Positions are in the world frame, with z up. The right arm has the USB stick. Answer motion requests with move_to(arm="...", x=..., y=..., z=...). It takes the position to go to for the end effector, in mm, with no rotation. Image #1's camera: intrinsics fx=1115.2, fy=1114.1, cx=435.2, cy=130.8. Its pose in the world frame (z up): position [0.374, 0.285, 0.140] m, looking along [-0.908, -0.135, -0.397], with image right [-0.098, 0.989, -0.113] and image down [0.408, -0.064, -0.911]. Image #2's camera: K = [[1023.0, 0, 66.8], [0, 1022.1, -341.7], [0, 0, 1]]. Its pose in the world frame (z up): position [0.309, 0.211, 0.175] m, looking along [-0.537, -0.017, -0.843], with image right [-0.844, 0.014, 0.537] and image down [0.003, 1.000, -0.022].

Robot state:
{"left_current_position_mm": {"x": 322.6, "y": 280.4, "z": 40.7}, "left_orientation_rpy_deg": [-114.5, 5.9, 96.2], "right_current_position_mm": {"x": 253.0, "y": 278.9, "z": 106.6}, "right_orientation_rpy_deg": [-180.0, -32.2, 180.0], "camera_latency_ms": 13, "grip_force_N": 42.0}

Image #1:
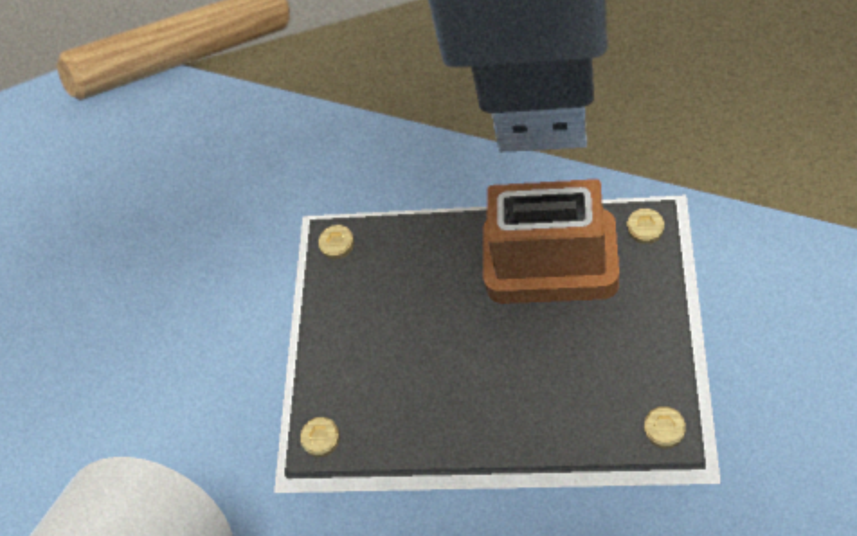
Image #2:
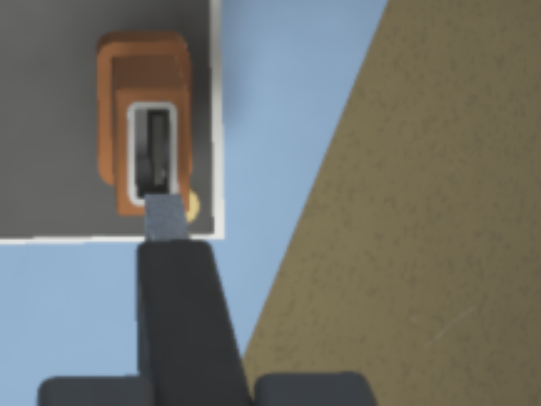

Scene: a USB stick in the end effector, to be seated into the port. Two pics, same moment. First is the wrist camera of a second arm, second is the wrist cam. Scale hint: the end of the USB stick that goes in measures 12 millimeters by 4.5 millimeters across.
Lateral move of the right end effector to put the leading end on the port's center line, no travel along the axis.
move_to(arm="right", x=252.4, y=277.8, z=107.0)
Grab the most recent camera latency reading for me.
13 ms
